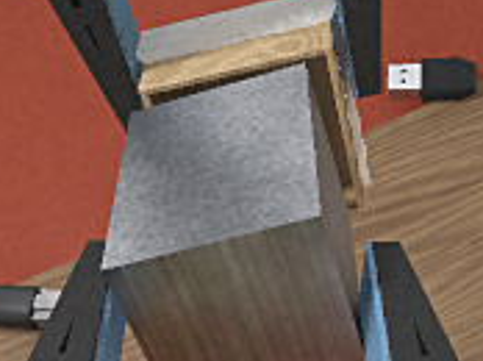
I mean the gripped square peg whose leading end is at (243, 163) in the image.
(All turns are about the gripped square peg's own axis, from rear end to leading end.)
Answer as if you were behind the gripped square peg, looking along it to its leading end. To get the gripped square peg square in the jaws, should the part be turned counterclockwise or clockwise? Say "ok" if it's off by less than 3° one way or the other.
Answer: clockwise
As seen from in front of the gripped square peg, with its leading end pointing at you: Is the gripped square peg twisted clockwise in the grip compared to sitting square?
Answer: yes
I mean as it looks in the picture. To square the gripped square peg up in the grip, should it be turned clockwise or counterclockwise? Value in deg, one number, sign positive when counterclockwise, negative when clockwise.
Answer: -17.5
